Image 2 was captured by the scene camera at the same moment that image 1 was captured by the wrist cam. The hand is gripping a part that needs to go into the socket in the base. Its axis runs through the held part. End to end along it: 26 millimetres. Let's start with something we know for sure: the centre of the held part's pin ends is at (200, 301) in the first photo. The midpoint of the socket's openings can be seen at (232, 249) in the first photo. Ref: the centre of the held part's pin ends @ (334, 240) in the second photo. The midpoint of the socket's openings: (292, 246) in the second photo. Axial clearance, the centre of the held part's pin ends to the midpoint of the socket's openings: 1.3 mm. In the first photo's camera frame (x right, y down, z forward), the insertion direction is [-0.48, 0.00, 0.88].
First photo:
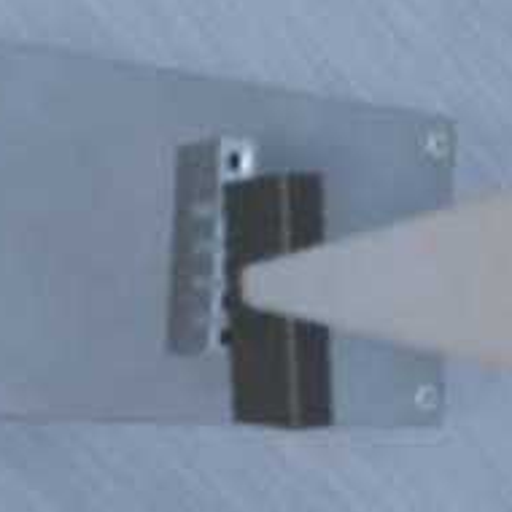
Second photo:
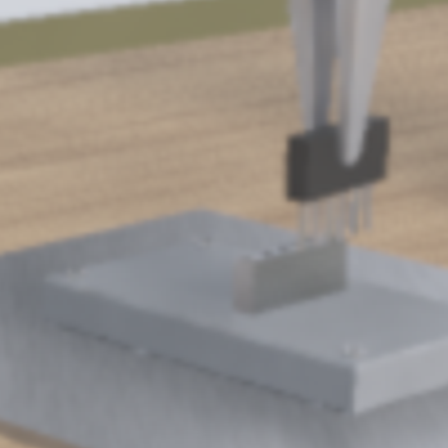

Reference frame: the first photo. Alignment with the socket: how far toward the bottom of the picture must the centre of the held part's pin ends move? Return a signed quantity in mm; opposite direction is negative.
-7.2

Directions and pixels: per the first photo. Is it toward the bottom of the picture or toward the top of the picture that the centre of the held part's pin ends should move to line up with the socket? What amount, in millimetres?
Up, 7.2 mm

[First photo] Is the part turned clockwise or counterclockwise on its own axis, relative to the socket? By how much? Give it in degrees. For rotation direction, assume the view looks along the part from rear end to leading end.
Counterclockwise, 7°

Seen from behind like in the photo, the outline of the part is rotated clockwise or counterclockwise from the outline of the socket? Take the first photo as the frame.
counterclockwise

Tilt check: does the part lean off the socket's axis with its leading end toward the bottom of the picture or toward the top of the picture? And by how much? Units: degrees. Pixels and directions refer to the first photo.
0°

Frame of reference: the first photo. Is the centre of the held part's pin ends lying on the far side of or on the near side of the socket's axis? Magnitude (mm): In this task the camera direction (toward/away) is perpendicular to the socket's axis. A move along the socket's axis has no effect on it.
Near side, 6.5 mm

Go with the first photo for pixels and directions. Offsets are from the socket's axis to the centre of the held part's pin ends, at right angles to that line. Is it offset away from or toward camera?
Toward
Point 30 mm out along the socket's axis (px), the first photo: (366, 240)
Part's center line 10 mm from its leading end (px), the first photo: (239, 301)
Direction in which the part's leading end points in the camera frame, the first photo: [-0.48, 0.00, 0.88]
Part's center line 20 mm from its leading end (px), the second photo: (338, 151)
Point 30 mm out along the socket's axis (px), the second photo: (296, 112)
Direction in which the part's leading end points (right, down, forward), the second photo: [-0.02, 0.91, 0.42]
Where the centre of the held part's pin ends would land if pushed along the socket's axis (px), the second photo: (334, 245)
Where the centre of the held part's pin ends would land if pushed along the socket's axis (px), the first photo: (195, 301)

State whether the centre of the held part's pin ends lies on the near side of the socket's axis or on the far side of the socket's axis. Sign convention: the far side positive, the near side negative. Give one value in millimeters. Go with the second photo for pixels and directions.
2.0

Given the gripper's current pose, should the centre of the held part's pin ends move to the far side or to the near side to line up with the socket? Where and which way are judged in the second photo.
Near side

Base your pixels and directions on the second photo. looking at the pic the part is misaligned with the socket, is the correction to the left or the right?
to the left

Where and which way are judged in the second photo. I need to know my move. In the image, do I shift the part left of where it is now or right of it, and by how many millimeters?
Left of it, 9.5 mm
